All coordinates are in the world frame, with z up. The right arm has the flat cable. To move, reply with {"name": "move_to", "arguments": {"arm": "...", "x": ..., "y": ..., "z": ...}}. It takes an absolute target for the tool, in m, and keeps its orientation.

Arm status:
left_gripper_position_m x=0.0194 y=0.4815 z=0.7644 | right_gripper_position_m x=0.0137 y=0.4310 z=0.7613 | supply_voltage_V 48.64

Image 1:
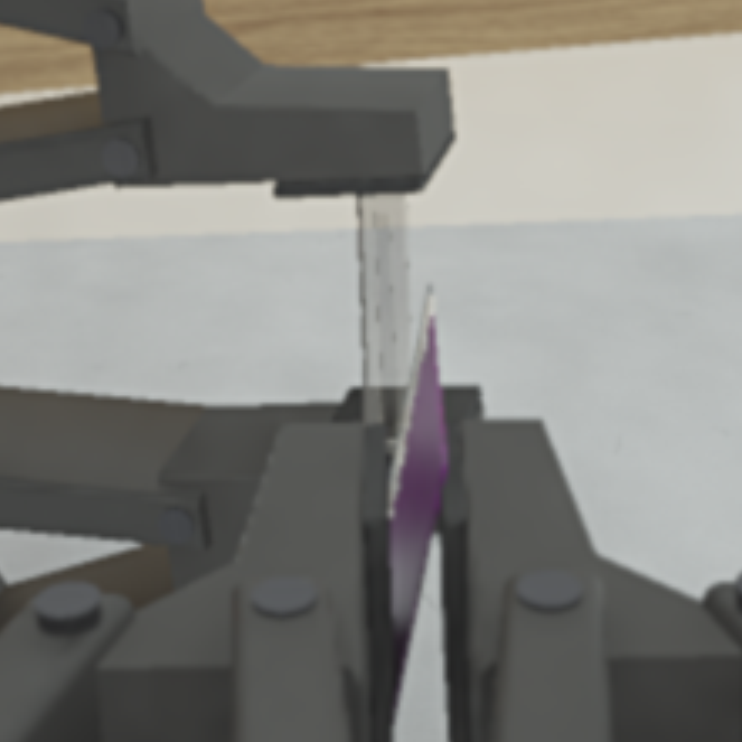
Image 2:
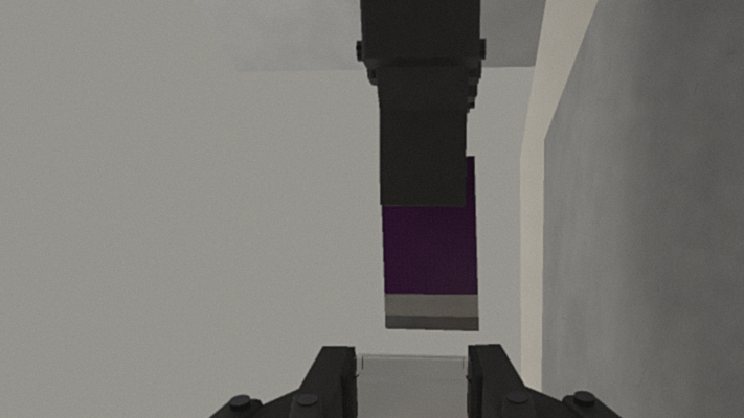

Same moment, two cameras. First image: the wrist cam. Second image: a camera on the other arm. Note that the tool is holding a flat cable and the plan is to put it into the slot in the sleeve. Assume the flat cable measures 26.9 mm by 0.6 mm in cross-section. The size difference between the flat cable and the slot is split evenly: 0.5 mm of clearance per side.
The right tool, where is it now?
x=0.0137 y=0.4310 z=0.7613
